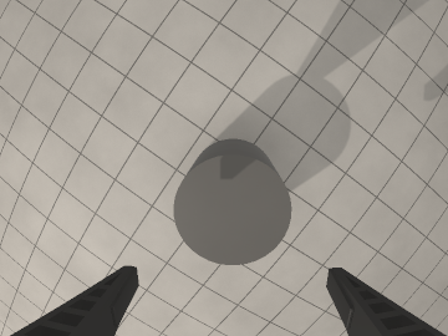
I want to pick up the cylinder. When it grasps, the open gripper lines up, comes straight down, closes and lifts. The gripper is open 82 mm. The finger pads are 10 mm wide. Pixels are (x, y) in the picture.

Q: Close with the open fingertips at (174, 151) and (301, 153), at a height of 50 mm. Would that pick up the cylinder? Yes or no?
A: No
